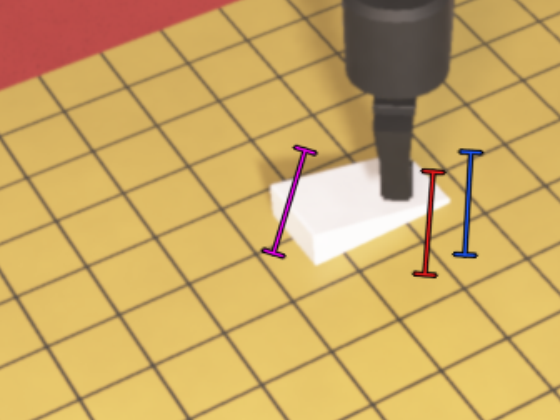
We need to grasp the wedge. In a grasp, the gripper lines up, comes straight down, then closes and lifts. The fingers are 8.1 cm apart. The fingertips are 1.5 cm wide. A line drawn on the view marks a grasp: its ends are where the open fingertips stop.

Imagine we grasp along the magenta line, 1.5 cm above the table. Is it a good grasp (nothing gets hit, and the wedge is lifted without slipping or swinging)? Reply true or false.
false
